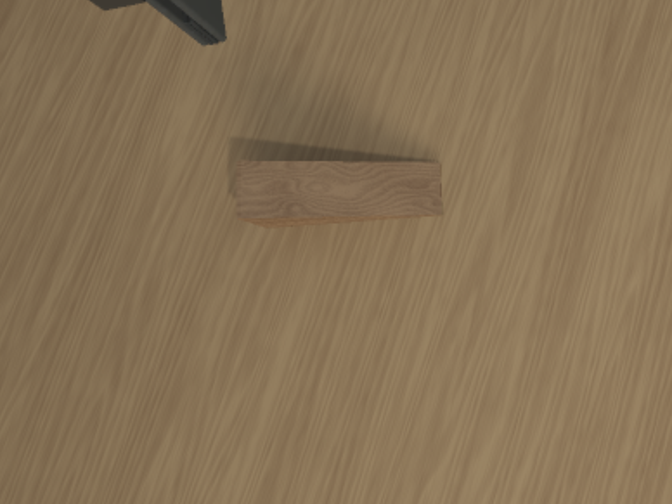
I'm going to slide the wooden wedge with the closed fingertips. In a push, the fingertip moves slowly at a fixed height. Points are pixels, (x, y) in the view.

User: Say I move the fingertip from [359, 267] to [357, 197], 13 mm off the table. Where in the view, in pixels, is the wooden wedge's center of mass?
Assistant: [321, 193]

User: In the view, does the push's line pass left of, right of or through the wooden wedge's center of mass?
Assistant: Right of it

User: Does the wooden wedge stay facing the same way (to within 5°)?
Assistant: No.
